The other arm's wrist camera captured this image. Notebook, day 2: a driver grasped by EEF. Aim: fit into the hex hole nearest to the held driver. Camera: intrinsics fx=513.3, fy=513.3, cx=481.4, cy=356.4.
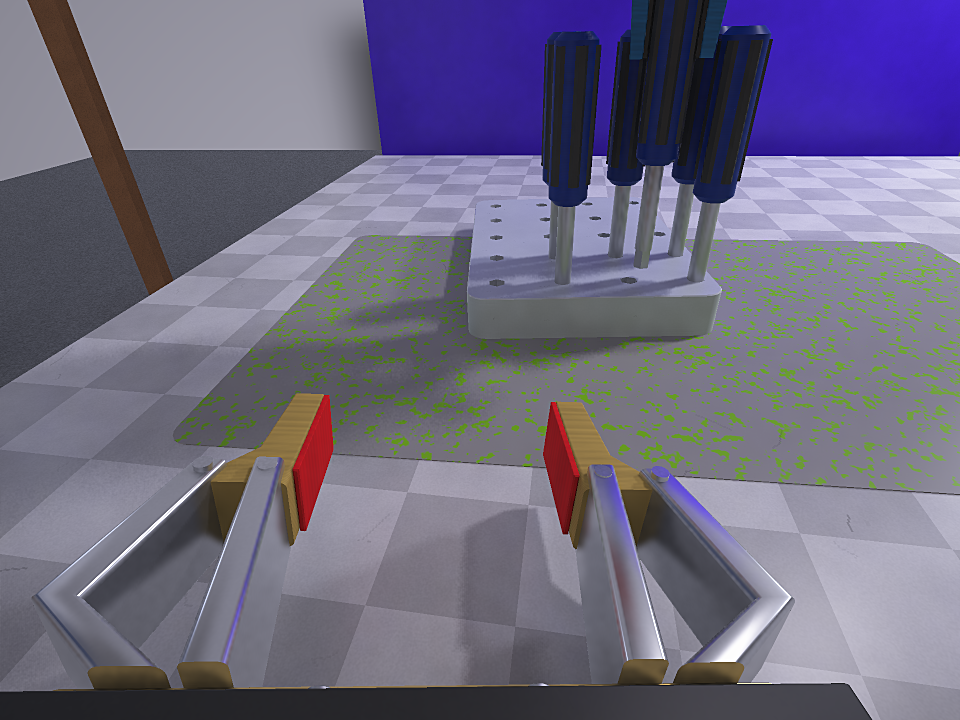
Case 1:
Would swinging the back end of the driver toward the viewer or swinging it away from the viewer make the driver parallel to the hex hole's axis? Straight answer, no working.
toward

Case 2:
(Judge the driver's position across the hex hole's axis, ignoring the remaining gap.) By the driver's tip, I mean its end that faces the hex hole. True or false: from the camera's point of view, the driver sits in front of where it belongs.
False

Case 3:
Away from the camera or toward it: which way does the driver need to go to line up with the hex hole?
toward

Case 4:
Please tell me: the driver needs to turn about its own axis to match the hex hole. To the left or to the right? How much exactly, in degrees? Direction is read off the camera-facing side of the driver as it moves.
Hard to tell from this view: probably between 8° right and 37° right. A closer look or another angle would help.

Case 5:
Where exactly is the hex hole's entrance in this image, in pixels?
(628, 280)

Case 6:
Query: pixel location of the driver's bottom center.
(640, 266)

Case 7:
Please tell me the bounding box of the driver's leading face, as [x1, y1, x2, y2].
[634, 264, 646, 268]

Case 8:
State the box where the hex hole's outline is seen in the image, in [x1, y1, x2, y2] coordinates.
[620, 277, 637, 283]

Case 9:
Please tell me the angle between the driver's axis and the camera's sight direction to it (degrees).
70°

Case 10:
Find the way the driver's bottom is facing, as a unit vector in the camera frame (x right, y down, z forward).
[0.02, 0.86, 0.51]

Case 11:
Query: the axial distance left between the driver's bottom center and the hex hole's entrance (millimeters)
6.8 mm

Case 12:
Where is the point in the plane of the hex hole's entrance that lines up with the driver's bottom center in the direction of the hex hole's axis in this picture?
(638, 278)
